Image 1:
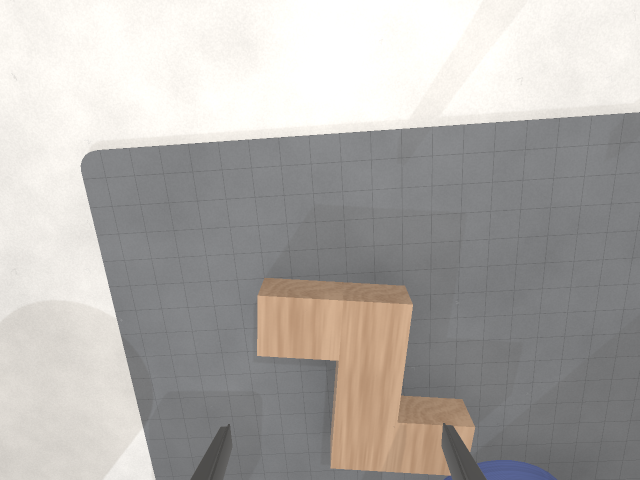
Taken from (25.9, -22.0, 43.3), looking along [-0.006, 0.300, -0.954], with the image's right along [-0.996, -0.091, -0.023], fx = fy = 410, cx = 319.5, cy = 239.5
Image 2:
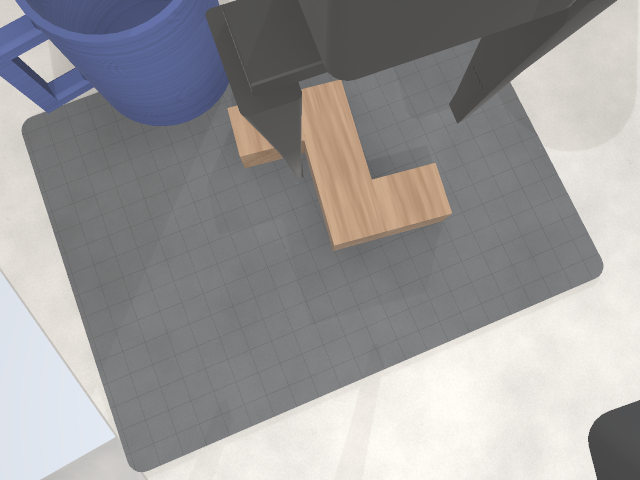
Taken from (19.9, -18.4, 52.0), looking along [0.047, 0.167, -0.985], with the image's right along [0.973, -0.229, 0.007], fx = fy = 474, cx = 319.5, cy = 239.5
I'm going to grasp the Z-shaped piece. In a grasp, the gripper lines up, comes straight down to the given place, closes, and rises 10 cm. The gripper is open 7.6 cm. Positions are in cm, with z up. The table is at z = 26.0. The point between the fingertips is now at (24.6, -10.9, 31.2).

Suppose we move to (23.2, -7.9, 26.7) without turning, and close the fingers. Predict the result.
A finger hits the Z-shaped piece on the way in.
